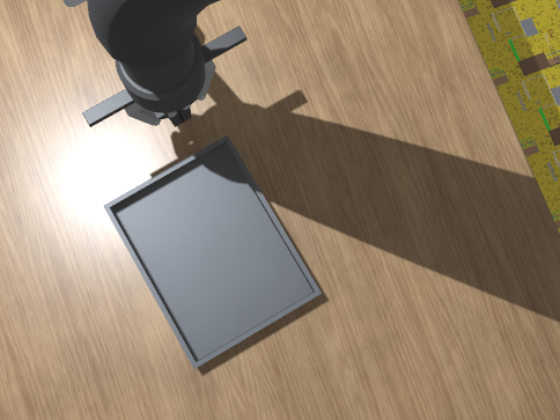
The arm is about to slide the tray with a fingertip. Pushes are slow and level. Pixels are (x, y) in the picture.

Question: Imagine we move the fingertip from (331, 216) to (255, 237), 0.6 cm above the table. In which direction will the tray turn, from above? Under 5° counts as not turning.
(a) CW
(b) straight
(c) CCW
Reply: b
